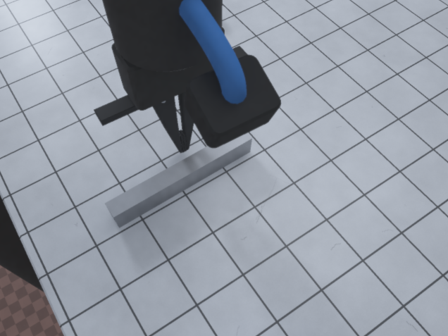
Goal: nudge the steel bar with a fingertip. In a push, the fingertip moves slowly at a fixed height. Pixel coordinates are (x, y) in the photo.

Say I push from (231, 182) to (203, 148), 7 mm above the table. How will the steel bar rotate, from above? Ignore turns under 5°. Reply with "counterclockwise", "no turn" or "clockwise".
counterclockwise
